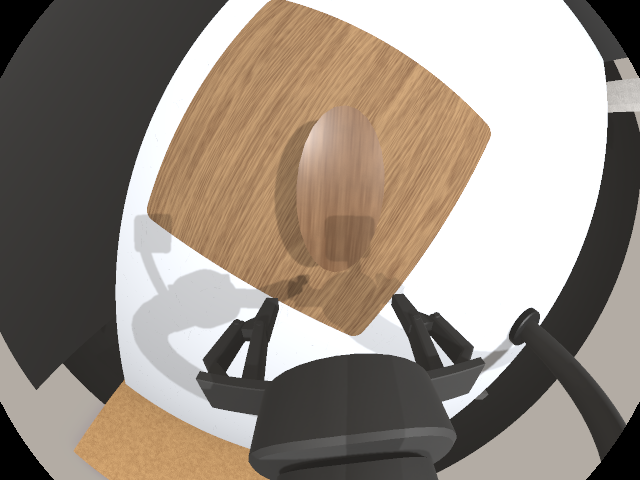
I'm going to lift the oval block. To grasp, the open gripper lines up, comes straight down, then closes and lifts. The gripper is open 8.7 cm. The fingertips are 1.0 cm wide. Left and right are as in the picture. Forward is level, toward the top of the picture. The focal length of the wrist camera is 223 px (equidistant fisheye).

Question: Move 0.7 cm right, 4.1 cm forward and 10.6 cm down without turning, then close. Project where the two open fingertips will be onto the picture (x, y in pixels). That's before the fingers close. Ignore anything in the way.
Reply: [298, 223] and [373, 221]

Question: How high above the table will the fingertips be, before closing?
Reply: 1.1 cm

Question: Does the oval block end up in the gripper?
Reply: Yes
